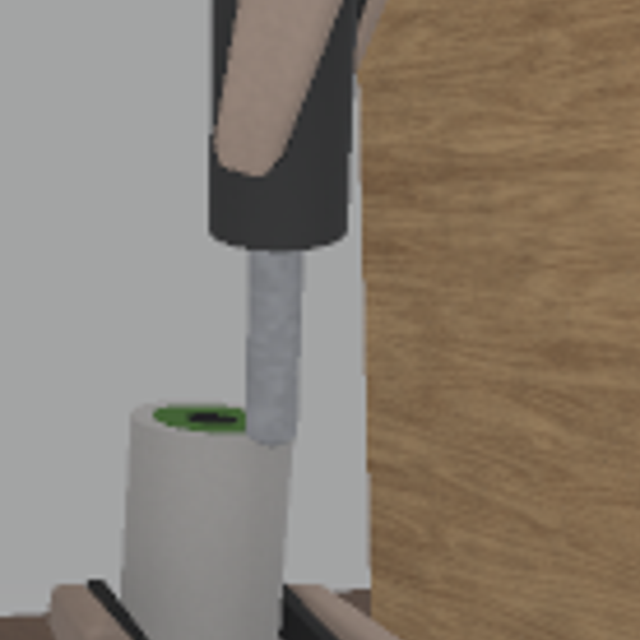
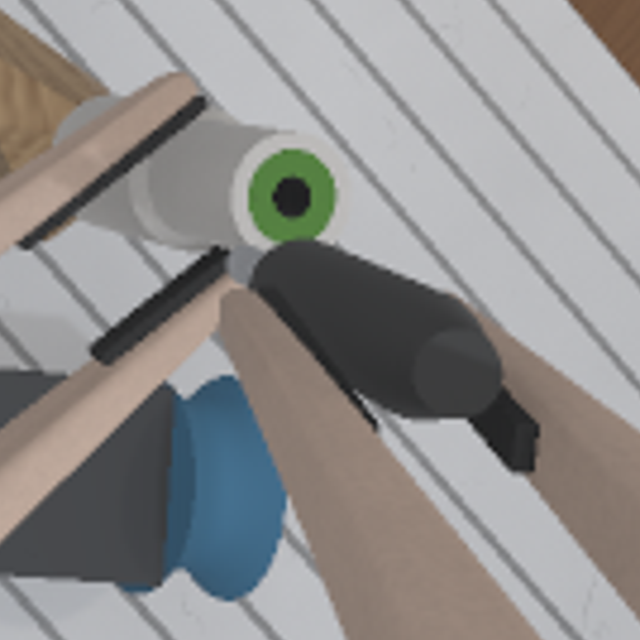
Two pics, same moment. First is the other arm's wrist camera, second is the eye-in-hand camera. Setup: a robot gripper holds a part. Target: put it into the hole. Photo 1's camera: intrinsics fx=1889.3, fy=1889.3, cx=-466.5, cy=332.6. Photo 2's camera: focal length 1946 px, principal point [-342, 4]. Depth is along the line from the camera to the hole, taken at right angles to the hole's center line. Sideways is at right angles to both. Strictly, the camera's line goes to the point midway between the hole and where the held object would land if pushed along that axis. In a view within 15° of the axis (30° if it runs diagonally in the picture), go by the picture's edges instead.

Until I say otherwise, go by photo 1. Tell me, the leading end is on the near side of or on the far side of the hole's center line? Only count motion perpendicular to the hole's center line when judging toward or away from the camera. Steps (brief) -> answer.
Photo 1: leading end at [270, 438], hole at [211, 419]
Photo 2: leading end at [244, 263], hole at [292, 197]
Let g be the gap along the axis, d the offset away from photo 1's camera, and s the offset to the right in photo 1
s ≈ 4.7 mm
In photo 1 it looks -1.3 mm out along the axis: 0.97 g + 0.24 d = -1.3
In photo 2 it looks -3.3 mm out along the axis: 0.5 g + 0.77 d + 0.4 s = -3.3
Solving: g = 0.4 mm, d = -7.0 mm
=> near side
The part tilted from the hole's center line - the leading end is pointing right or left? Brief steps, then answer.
Leading end at [270, 438]
20 mm back along its center line: [277, 205]
If it were straight, that would be at [289, 194]
The difference has a component of 11.0 px left
At about 13.75 px/mm, that's 11.0 / 13.75 = 0.8 mm
Its tail end leans asin(0.8 / 20) = 2° that way, so its leading end points right
=> right
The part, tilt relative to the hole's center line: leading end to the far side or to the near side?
far side
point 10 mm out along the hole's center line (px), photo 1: [219, 304]
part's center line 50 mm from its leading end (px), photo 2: [444, 366]
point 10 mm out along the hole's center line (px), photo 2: [345, 208]
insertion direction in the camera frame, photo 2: [-0.19, 0.00, 0.98]
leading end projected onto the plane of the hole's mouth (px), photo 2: [242, 263]
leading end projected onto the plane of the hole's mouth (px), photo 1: [270, 444]
